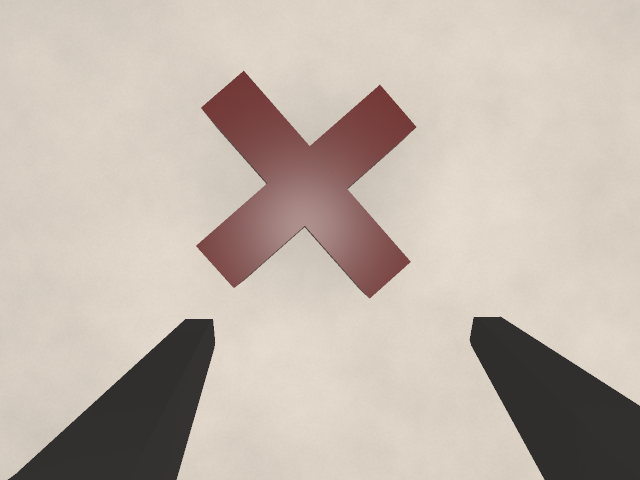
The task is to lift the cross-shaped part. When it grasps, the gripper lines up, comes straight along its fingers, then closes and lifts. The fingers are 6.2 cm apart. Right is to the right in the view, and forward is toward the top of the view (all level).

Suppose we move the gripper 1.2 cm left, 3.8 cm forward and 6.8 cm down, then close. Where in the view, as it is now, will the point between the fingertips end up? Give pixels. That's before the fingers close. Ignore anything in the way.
[299, 197]

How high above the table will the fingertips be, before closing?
2.5 cm

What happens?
It's held firmly, and lifts cleanly.
